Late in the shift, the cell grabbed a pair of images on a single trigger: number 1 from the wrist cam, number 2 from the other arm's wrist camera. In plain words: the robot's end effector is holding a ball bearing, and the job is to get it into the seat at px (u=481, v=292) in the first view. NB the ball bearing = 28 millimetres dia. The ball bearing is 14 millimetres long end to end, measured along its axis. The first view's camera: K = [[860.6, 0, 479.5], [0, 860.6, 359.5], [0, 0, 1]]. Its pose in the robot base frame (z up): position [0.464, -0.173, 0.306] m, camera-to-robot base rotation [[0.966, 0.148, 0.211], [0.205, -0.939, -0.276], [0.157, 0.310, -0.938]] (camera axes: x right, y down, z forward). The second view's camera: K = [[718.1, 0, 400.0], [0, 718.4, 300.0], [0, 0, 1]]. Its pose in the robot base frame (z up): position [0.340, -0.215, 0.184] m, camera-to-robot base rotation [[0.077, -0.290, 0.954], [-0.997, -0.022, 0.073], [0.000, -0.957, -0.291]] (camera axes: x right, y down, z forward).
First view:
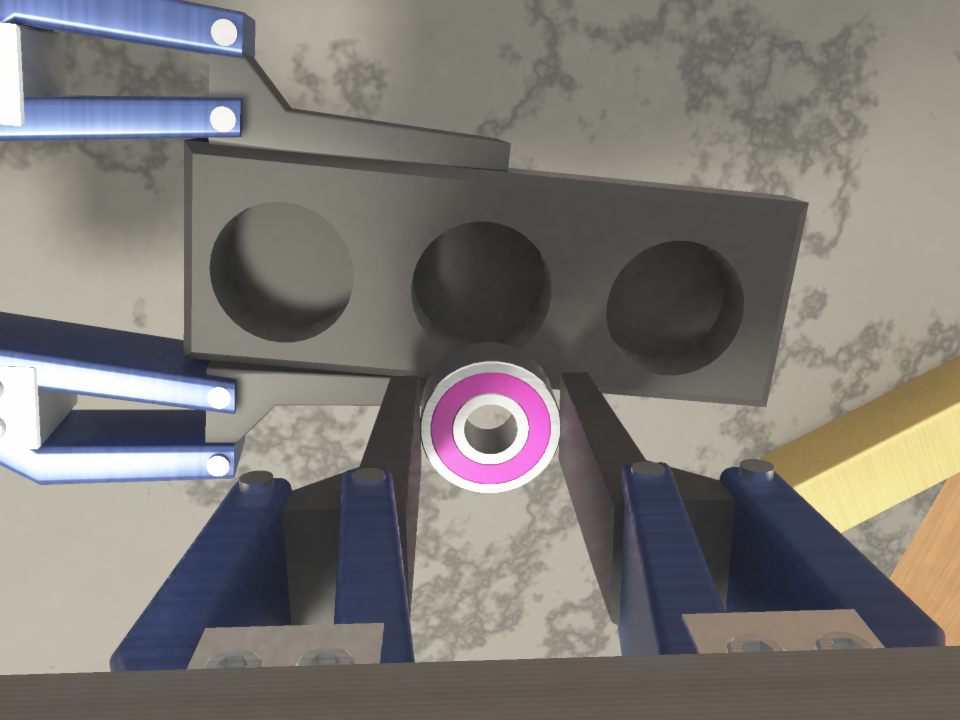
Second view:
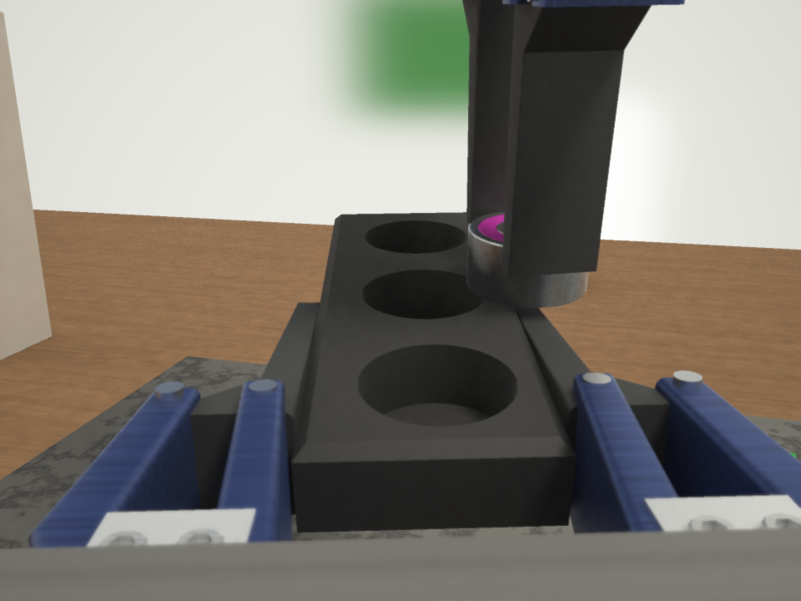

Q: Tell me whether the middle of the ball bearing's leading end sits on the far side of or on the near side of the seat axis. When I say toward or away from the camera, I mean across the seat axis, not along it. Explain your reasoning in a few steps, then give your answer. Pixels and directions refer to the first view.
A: The first view: leading end at [487, 405], seat at [481, 292]
The second view: leading end at [525, 283], seat at [424, 292]
Let g be the gap along the axis, d the offset away from the first view's camera, and s the offset to the right in the first view
s ≈ -2.2 mm
In the first view it looks 23.9 mm out along the axis: 0.22 g + 0.98 d + 0.03 s = 23.9
In the second view it looks 2.3 mm out along the axis: 0.92 g + 0.12 d + 0.38 s = 2.3
Solving: g = 0.2 mm, d = 24.4 mm
=> far side
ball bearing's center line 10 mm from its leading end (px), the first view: [490, 423]
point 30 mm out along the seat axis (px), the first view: [488, 329]
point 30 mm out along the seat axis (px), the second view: [424, 163]
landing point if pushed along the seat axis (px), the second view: [525, 284]
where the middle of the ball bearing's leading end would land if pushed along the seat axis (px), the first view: [487, 405]
